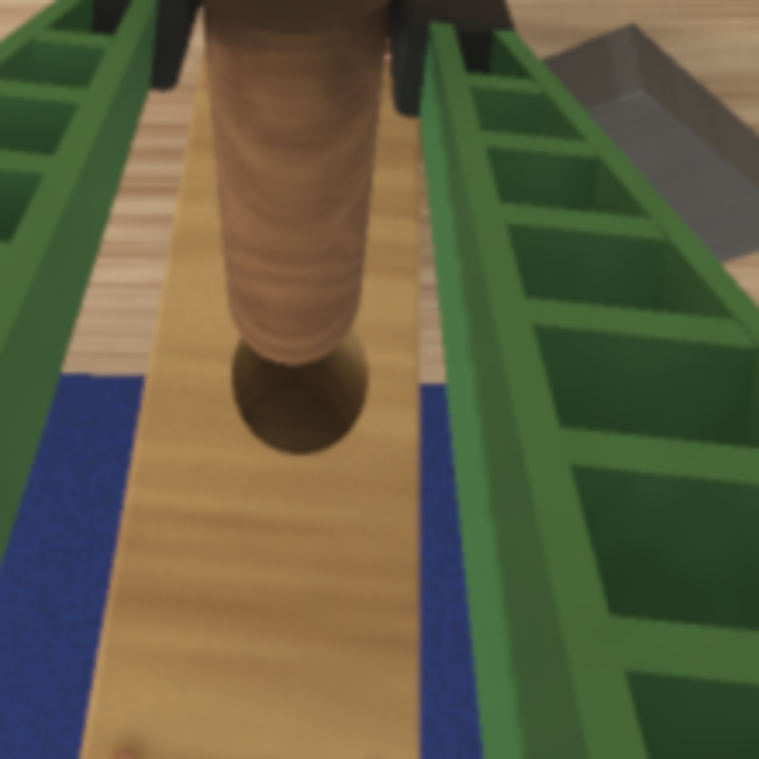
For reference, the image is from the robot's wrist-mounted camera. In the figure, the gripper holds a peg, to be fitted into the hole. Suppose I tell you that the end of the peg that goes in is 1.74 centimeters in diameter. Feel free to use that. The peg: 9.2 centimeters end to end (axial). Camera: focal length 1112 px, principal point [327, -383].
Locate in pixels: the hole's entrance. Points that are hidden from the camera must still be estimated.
[300, 372]
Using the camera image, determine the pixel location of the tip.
[294, 290]
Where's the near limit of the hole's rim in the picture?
[292, 455]
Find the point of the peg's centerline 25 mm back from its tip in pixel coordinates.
[294, 203]
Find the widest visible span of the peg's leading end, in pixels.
125
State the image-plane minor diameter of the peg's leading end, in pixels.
113
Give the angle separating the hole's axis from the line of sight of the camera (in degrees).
20.0
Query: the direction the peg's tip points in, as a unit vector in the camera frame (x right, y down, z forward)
[-0.02, 0.78, 0.63]
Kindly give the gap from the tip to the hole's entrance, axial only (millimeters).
36.2
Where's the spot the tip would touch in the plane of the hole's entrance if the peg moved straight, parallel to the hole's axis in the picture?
[284, 400]
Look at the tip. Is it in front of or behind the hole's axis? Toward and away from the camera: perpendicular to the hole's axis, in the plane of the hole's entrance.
in front
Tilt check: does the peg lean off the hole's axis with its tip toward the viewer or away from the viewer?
away
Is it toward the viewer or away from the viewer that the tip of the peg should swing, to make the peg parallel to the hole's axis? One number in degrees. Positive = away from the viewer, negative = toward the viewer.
-3.0
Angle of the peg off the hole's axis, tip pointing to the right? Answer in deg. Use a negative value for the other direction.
1.9
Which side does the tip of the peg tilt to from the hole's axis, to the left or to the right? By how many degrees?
1.9 deg right
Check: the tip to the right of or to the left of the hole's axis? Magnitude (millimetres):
2.0 mm left
